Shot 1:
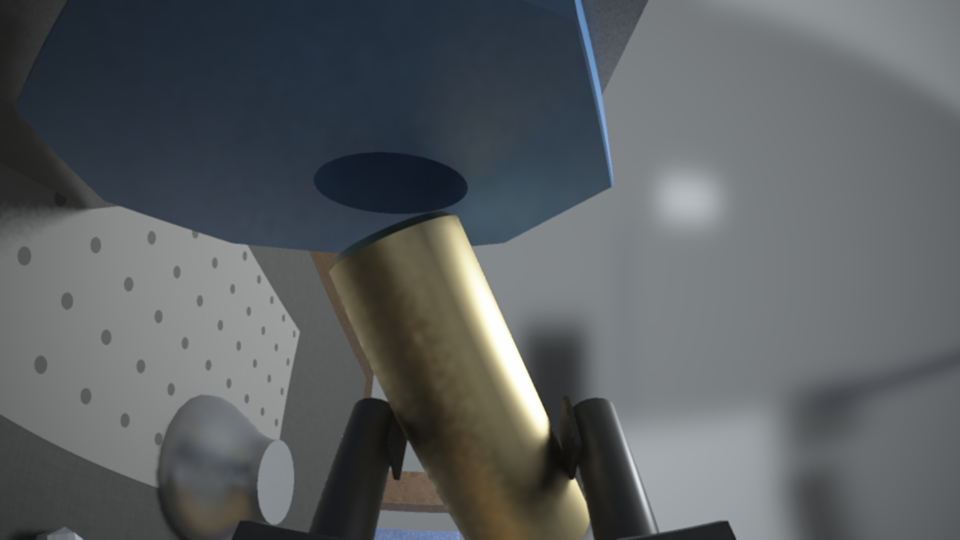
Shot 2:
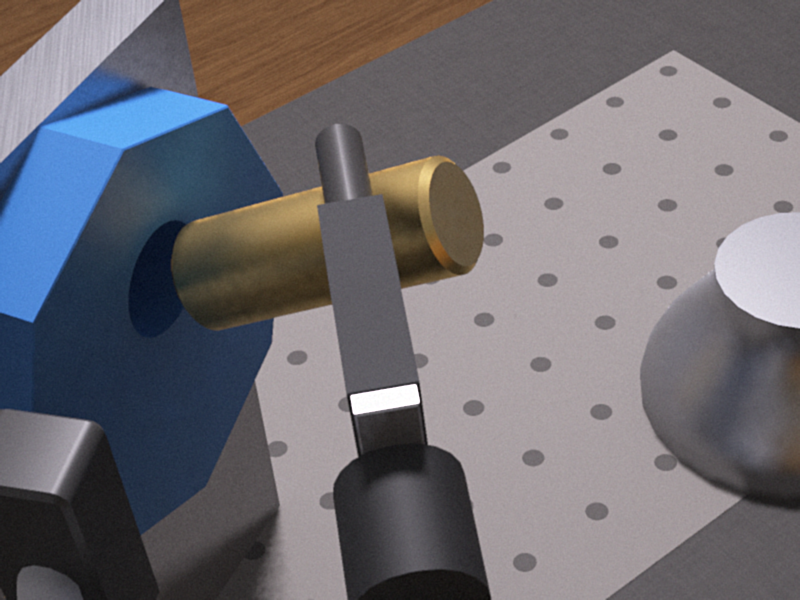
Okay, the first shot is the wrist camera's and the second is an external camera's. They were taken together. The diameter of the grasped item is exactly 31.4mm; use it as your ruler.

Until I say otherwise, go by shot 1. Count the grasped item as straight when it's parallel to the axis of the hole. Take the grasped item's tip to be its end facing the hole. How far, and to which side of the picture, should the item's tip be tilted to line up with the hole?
26° to the right
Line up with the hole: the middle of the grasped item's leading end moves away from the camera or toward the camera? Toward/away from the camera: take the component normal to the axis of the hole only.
Toward
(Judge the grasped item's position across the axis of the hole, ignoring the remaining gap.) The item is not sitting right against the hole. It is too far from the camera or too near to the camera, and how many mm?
Too far from the camera, by 5.3 mm.
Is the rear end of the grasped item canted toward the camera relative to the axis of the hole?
No
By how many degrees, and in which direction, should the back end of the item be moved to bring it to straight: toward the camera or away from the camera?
6°, toward the camera
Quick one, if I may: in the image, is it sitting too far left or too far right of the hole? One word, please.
right
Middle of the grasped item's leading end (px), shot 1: [390, 237]
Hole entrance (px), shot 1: [390, 188]
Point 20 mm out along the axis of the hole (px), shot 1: [384, 277]
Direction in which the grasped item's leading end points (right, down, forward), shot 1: [-0.41, -0.91, 0.00]
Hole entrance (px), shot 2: [163, 279]
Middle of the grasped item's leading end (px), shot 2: [203, 276]
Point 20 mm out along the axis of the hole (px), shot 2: [224, 297]
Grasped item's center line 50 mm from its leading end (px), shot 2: [349, 240]
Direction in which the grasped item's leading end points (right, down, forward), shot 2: [-0.84, 0.19, 0.51]
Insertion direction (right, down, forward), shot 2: [-0.89, -0.25, 0.38]
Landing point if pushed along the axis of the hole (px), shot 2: [173, 268]
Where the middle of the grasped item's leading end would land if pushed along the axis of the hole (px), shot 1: [393, 197]
